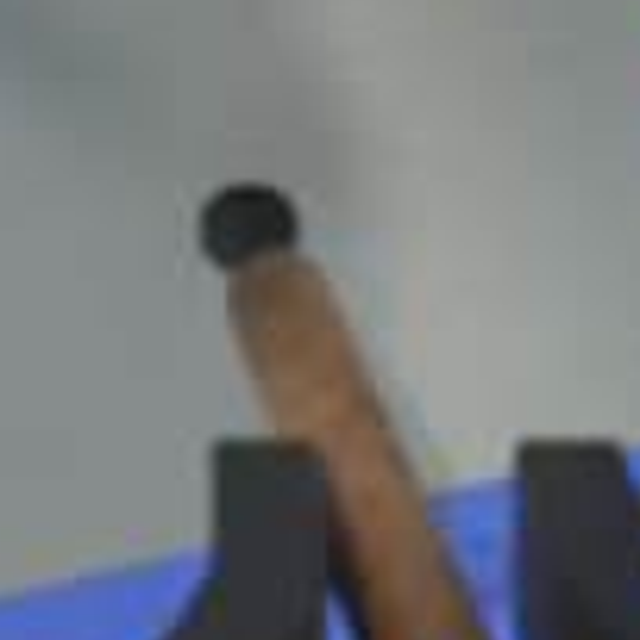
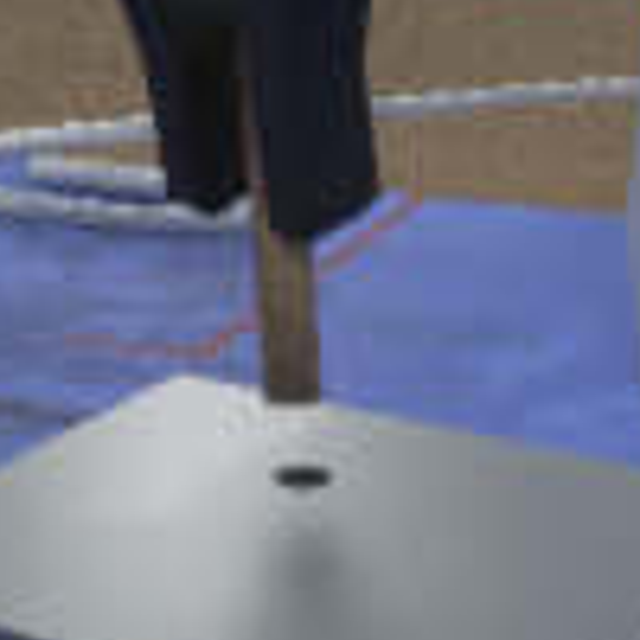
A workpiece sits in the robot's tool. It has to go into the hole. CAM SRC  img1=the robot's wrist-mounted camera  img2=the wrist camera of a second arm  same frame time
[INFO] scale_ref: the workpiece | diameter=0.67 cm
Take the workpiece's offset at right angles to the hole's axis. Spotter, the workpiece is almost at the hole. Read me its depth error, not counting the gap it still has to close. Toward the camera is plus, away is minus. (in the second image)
-1.0 mm

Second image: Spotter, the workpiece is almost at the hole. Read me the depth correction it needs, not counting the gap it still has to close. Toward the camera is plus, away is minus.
+1.0 mm

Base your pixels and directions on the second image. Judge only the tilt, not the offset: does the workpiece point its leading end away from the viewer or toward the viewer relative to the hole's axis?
Toward
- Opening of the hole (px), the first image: (248, 230)
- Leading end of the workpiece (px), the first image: (276, 295)
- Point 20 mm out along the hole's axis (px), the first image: (263, 394)
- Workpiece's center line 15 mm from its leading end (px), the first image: (340, 449)
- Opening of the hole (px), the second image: (302, 476)
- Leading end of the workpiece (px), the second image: (293, 403)
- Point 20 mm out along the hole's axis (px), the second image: (301, 308)
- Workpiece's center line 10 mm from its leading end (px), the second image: (287, 314)
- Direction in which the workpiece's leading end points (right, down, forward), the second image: [0.07, 0.99, 0.13]
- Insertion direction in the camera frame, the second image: [0.00, 0.94, 0.34]
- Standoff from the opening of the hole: 8.6 mm
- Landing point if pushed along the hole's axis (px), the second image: (294, 473)
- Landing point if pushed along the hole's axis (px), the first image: (269, 229)
